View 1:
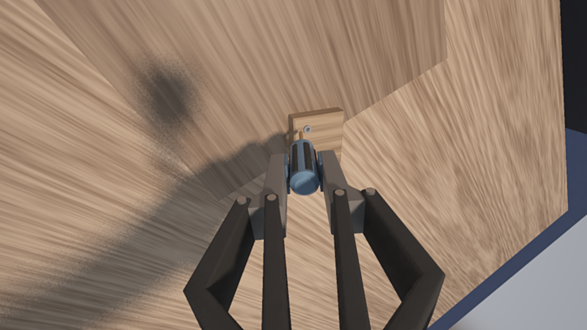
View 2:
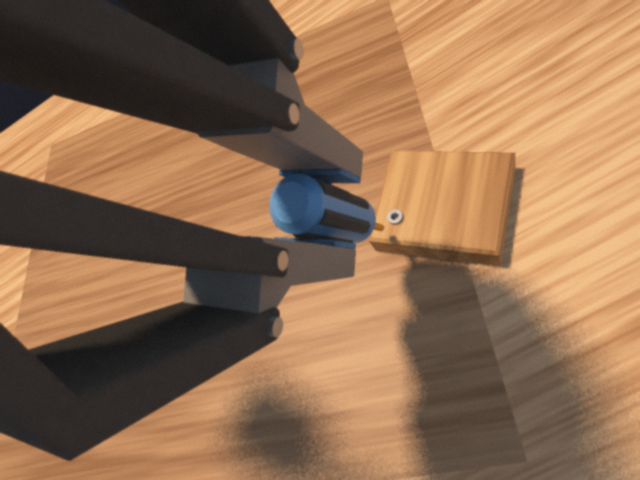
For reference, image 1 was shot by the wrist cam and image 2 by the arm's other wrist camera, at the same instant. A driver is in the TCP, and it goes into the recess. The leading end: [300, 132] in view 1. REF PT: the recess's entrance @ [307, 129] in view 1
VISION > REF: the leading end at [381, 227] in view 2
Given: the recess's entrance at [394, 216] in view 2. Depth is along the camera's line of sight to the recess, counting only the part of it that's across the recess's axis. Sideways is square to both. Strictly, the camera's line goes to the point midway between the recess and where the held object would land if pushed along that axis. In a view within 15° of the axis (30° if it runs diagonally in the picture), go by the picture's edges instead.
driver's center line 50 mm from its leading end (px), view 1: [302, 160]
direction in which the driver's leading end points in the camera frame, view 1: [-0.01, -0.51, 0.86]
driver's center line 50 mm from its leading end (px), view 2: [336, 215]
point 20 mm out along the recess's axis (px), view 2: [383, 196]
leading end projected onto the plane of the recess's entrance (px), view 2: [385, 234]
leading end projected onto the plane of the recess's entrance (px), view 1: [297, 129]
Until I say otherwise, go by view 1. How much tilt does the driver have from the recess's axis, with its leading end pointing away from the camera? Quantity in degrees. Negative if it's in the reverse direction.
14
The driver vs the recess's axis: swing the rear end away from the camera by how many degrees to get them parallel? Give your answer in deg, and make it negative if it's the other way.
14
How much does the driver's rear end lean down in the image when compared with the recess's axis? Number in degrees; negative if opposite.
15
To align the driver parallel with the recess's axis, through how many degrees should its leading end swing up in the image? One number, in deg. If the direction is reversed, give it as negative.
-15
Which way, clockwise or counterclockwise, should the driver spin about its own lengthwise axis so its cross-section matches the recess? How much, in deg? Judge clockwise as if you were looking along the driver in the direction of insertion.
Unclear from this view: probably between 36 degrees clockwise and 2 degrees counterclockwise. I'd look again from closer, or from another side.
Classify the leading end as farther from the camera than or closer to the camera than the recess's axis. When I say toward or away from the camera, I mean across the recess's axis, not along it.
closer
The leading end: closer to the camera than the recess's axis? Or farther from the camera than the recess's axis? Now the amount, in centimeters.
closer, 0.82 cm
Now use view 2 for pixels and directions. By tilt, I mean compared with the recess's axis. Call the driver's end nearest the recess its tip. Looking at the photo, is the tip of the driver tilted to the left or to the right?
To the right.
